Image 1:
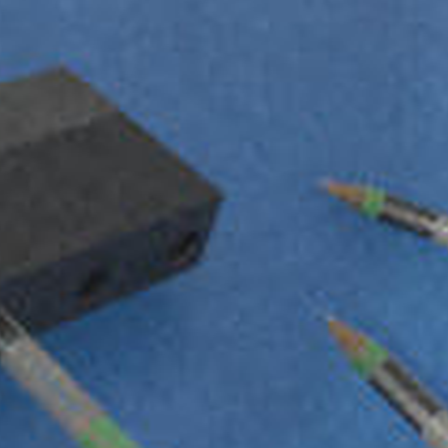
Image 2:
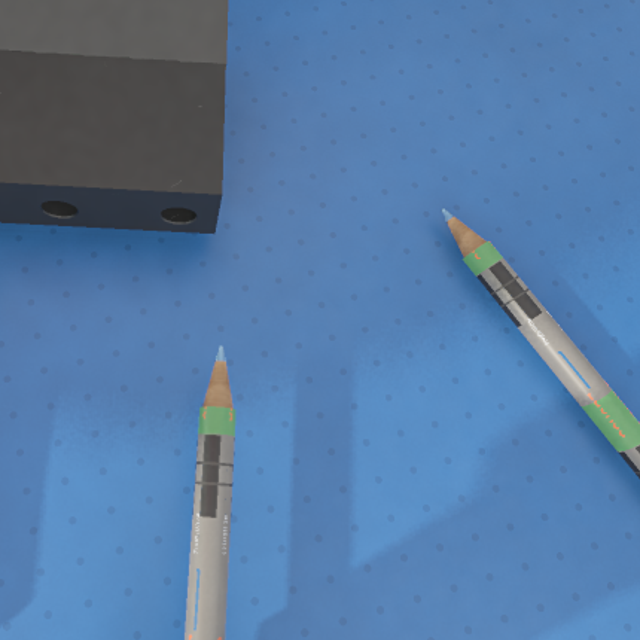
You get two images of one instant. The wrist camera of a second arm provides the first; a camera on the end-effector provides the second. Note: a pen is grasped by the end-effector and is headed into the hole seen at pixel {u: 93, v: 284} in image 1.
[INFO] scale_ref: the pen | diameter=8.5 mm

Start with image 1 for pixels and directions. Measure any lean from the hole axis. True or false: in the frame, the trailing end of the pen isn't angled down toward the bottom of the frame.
False
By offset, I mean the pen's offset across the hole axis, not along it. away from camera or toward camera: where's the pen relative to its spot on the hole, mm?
away from camera, 29.8 mm
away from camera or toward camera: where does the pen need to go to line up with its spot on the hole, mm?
toward camera, 29.8 mm
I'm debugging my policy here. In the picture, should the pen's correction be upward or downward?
Downward
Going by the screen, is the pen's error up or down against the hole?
The error is up on the screen.
